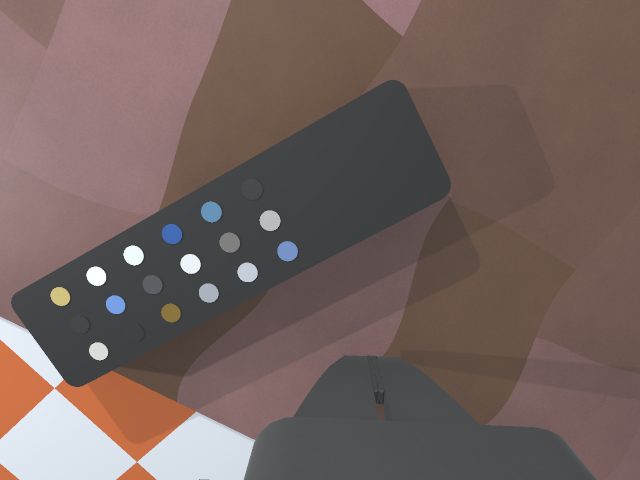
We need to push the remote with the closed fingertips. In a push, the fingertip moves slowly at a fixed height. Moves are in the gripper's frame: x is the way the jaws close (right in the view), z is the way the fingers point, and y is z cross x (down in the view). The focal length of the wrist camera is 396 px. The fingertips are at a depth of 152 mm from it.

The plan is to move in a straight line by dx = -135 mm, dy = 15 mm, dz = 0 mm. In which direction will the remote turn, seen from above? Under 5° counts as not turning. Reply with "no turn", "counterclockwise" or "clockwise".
no turn
